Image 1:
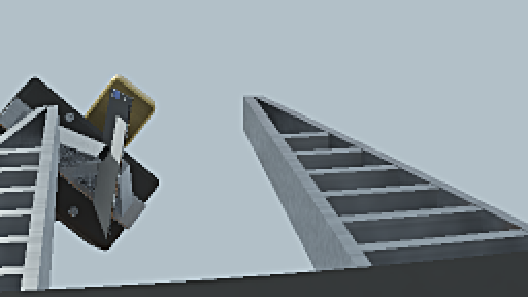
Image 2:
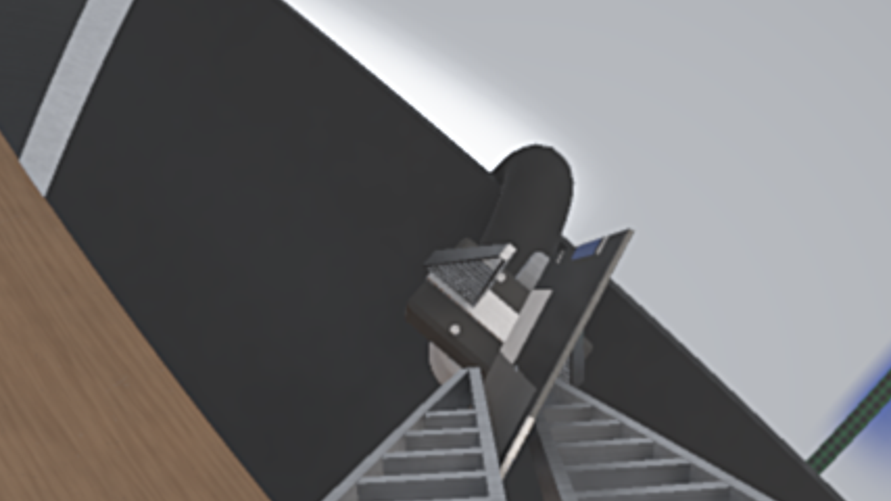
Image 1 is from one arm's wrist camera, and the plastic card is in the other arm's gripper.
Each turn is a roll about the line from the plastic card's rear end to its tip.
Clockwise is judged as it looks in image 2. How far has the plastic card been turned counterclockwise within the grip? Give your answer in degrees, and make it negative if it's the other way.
-31
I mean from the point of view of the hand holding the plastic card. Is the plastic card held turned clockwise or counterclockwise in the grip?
Clockwise
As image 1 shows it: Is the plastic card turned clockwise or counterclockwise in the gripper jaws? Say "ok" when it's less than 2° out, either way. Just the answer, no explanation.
Counterclockwise
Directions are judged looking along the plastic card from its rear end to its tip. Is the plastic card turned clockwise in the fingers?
Yes
